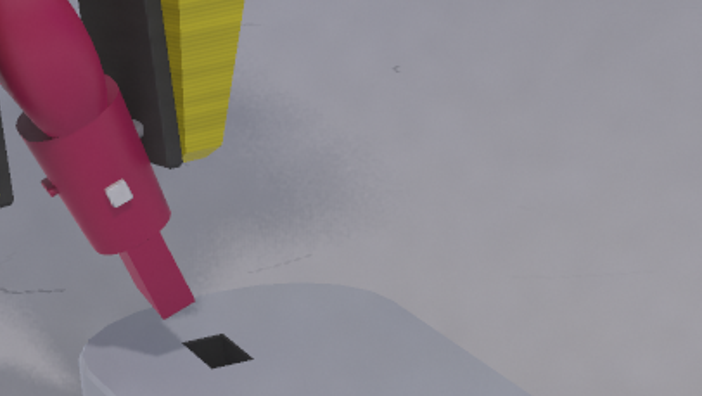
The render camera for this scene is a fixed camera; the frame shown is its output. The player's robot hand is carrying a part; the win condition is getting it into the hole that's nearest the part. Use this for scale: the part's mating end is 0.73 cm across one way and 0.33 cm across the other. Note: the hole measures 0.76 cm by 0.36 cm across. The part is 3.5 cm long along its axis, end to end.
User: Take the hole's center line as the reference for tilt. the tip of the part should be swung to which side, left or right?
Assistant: left
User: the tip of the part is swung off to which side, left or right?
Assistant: right
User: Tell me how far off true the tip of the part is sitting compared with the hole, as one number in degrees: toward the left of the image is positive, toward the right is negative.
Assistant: -18.6°
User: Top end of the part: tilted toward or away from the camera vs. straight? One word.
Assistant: toward
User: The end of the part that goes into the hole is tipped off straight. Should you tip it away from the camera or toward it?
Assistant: toward
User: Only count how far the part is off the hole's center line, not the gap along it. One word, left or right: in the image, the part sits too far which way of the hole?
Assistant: left
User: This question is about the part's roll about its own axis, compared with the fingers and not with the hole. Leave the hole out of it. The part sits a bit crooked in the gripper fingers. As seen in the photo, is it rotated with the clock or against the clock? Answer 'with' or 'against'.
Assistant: with
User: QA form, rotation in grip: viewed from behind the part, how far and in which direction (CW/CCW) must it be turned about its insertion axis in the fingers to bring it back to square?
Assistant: 8.1° CCW
